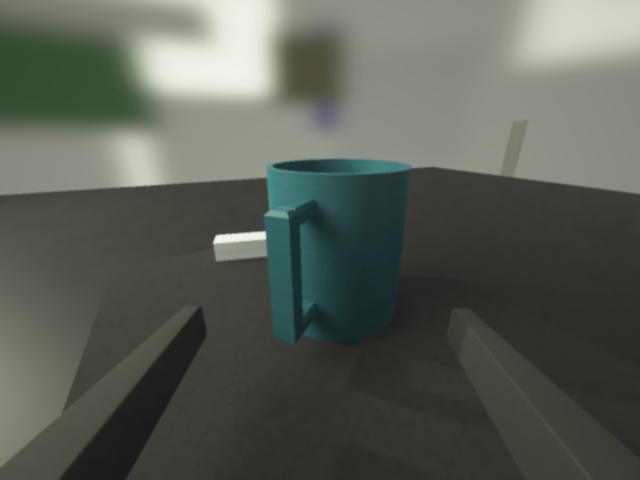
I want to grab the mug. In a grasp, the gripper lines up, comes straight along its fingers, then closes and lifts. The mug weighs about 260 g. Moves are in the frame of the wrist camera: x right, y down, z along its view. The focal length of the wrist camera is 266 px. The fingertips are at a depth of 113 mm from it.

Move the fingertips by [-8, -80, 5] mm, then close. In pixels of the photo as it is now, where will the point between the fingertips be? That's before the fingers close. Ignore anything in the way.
[308, 137]

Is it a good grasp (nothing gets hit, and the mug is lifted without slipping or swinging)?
No
